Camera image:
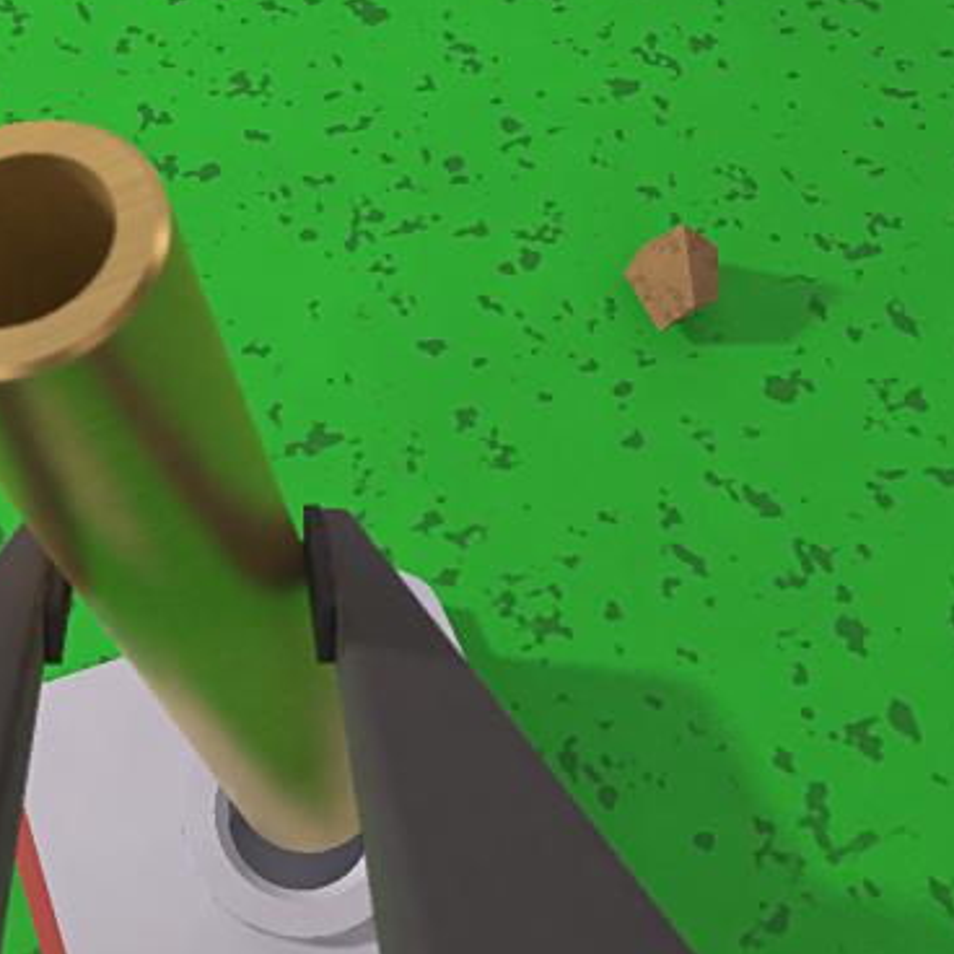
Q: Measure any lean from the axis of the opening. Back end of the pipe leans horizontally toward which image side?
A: Left

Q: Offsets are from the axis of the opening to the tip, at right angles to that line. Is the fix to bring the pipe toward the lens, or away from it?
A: Toward the lens, 0.9 mm.

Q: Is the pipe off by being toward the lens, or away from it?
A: Away from the lens, 0.9 mm.
